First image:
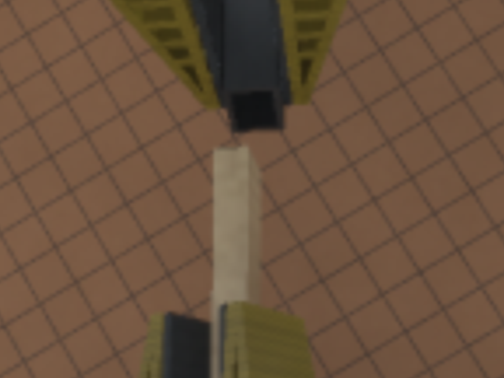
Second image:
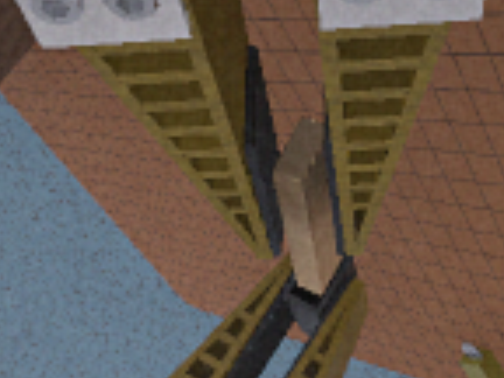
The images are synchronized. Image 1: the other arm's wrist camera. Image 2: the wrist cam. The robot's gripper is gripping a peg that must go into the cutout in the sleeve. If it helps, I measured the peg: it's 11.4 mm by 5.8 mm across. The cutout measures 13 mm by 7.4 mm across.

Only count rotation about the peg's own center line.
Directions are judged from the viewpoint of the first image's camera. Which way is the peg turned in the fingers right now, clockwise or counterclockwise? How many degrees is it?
26° clockwise
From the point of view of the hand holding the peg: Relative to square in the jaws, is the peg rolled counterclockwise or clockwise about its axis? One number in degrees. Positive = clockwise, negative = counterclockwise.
26
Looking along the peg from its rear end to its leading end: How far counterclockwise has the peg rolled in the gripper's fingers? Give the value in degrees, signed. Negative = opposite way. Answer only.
-26
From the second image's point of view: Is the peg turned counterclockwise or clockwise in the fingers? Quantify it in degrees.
26° clockwise
